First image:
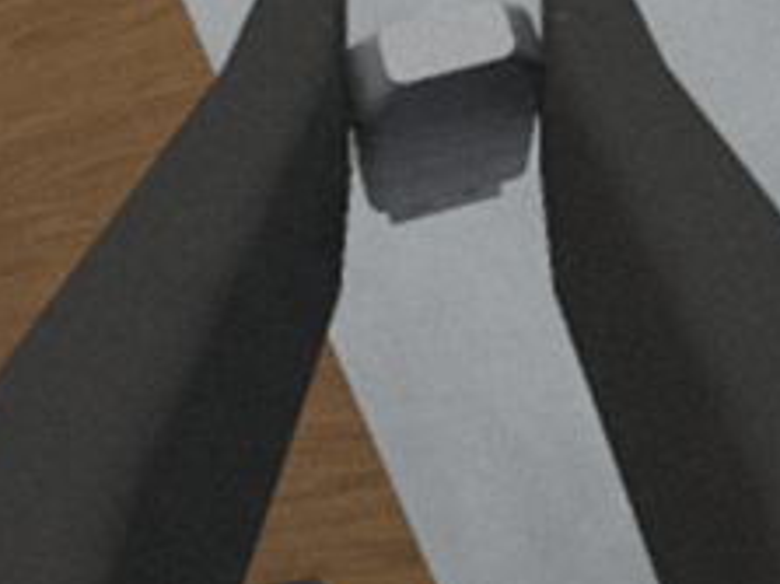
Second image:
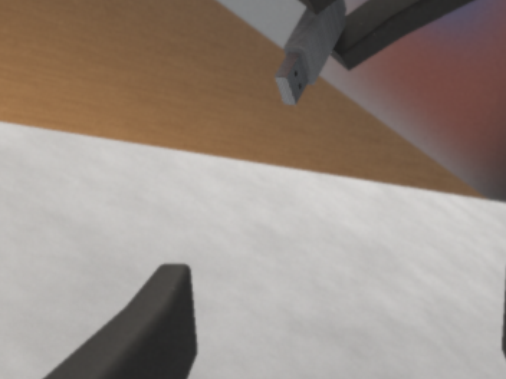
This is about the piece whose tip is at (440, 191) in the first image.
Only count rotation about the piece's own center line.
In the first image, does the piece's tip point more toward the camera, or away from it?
away

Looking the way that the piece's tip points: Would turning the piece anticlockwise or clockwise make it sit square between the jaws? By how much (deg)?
clockwise, 15°

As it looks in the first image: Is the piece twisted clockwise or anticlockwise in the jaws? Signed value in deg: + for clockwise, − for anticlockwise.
-15

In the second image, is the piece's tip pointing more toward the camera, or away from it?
toward
